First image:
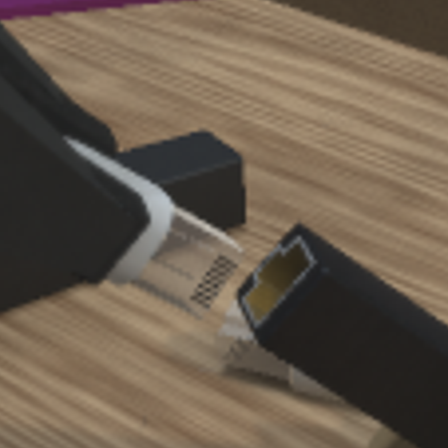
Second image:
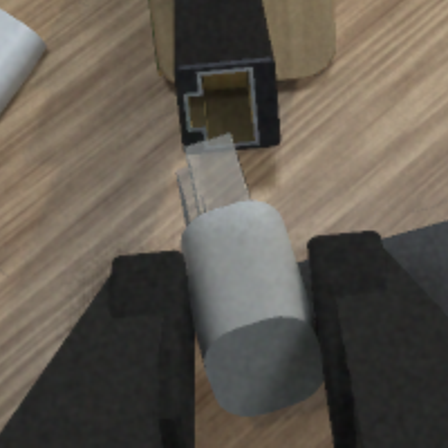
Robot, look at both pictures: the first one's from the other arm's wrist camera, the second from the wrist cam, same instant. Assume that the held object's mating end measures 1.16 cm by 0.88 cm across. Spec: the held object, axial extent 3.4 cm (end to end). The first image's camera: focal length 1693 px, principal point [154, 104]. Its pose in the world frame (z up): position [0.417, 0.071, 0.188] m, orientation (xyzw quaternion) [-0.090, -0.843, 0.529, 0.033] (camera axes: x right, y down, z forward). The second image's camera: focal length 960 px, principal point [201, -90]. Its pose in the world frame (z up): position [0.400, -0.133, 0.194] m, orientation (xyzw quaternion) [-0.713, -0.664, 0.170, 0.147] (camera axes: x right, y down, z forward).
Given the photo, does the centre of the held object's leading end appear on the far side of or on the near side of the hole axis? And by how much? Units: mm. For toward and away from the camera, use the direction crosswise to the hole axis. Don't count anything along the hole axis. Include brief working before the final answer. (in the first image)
The first image: tip at [215, 277], hole at [278, 281]
The second image: tip at [217, 171], hole at [228, 108]
Let g be the gap along the axis, d the offset away from the first image's camera, and s the offset downward in the first image
s ≈ 4.6 mm
In the first image it looks 7.9 mm out along the axis: 0.85 g + 0.53 d - 0.01 s = 7.9
In the second image it looks -2.4 mm across the axis (right is positive): -0.96 d + 0.28 s = -2.4
Solving: g = 7.0 mm, d = 3.8 mm
Answer: 3.8 mm to the far side
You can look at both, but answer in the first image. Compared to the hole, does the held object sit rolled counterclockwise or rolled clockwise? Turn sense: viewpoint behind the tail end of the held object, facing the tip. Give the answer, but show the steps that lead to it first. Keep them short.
Across its tip, its midline runs from [193, 310] to [237, 244]
Matched to the hole, that would run from [190, 307] to [239, 247]
So it's rolled about 10° counterclockwise
Answer: Counterclockwise
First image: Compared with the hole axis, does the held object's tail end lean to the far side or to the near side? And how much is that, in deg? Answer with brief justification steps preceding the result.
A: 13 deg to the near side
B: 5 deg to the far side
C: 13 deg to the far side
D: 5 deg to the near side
Tip at [215, 277]
10 mm back along its center line: [164, 250]
If it were straight, that would be at [164, 244]
The difference has a component of 3.0 px to the near side
At about 3.31 px/mm, that's 3.0 / 3.31 = 0.9 mm
Its tail end leans asin(0.9 / 10) = 5° that way, so its tip points to the far side
Answer: D
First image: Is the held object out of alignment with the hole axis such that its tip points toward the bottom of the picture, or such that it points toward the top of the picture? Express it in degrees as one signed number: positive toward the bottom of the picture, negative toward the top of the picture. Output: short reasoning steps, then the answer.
Tip at [215, 277]
10 mm back along its center line: [164, 250]
If it were straight, that would be at [164, 244]
The difference has a component of 4.9 px toward the bottom of the picture
At about 7.07 px/mm, that's 4.9 / 7.07 = 0.7 mm
Its tail end leans asin(0.7 / 10) = 4° that way, so its tip points toward the top of the picture
Answer: -4
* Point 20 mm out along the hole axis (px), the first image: [176, 213]
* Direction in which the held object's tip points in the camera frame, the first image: [0.74, 0.44, 0.51]
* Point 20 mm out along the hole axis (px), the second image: [237, 196]
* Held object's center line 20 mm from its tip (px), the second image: [243, 275]
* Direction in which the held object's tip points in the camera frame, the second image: [-0.14, -0.39, 0.91]
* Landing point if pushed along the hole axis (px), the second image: [215, 141]
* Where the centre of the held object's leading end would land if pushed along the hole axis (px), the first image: [249, 300]
